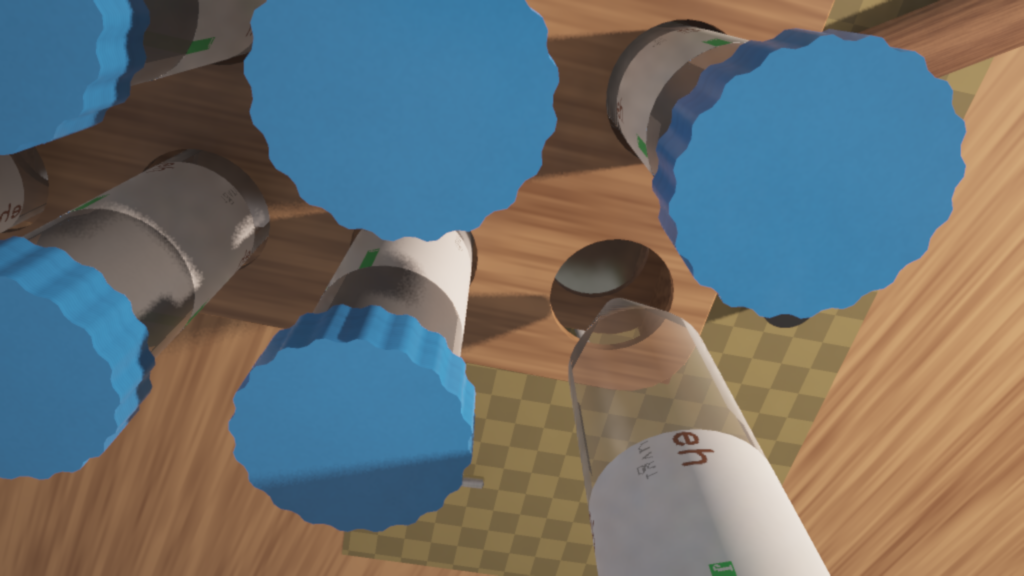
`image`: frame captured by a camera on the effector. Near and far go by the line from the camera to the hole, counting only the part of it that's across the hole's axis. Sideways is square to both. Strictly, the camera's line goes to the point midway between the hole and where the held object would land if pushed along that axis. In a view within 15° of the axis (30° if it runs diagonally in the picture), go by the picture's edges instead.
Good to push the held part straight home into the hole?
Yes. It's lined up and straight, so push it straight in.
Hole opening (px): x=611, y=296
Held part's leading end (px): x=617, y=311
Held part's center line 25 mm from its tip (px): x=636, y=368
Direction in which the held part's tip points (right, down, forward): [-0.01, -0.43, 0.90]
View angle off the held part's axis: 29 degrees
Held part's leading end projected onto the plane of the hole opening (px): x=612, y=294
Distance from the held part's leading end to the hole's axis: 0.6 mm
